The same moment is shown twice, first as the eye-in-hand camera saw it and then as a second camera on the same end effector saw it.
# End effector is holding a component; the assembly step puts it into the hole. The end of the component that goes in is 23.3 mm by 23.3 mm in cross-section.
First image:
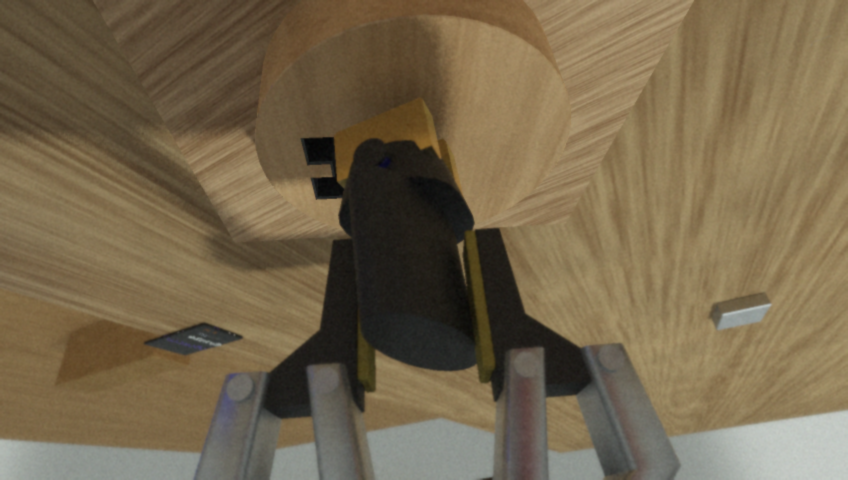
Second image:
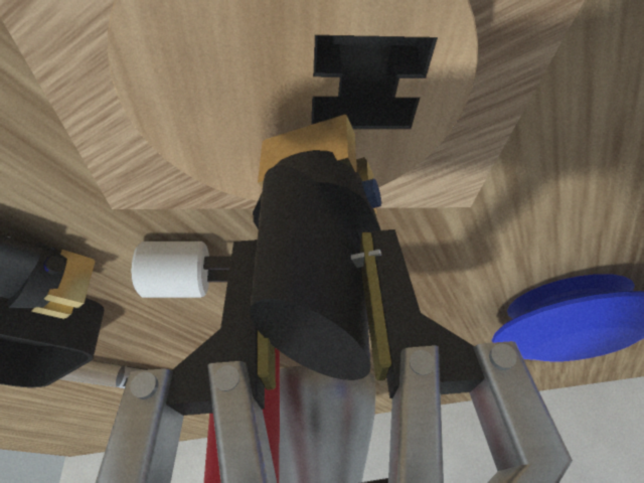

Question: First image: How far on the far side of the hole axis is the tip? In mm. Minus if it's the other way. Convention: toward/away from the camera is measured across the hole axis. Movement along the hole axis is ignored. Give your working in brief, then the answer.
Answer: The first image: tip at (396, 142), hole at (356, 169)
The second image: tip at (320, 155), hole at (368, 87)
Let g be the gap along the axis, d the offset away from the first image's camera, and s the offset to the right in the first image
s ≈ 11.4 mm
In the first image it looks -6.8 mm out along the axis: 0.77 g + 0.64 d - 0.03 s = -6.8
In the second image it looks 15.0 mm out along the axis: 0.64 g - 0.75 d - 0.2 s = 15.0
Solving: g = 6.3 mm, d = -17.7 mm
=> -17.7
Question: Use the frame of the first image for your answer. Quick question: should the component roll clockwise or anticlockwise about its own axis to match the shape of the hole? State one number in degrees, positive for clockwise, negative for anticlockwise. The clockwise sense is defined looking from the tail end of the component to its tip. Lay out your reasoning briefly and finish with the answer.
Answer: Across its tip, its midline runs from (359, 157) to (436, 126)
Matched to the hole, that would run from (353, 145) to (439, 139)
So it's rolled about 25° anticlockwise
=> 25
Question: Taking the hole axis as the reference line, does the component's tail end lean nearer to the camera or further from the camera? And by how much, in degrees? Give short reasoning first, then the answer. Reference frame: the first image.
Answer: Tip at (396, 142)
50 mm back along its center line: (426, 327)
If it were straight, that would be at (414, 326)
The difference has a component of 1.7 px further from the camera
At about 1.76 px/mm, that's 1.7 / 1.76 = 1.0 mm
Its tail end leans asin(1.0 / 50) = 1° that way, so its tip points nearer to the camera
=> Further, 1 deg
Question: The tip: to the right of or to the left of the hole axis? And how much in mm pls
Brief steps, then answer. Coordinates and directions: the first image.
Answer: Tip at (396, 142), hole at (356, 169)
Gap along the axis ≈ 6.4 mm
Pushed straight in, it lands at (395, 124)
Its miss has a component of 41.0 px to the right
Scale that way ≈ 3.58 px/mm
Offset = 41.0 / 3.58 = 11.5 mm
=> Right, 11.5 mm
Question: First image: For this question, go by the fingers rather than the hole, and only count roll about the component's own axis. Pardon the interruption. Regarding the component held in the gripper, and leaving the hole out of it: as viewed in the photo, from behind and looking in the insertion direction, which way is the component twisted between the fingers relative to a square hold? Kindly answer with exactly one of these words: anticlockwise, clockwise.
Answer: anticlockwise
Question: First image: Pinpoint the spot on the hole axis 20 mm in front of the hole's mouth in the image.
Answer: (358, 226)
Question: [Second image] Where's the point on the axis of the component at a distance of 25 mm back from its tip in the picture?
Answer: (319, 230)
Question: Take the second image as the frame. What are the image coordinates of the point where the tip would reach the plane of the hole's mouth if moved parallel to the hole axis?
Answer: (319, 138)
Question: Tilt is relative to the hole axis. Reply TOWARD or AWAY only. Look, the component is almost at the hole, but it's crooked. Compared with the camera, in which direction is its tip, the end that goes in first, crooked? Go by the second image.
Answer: AWAY
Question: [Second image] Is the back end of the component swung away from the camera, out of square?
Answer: No
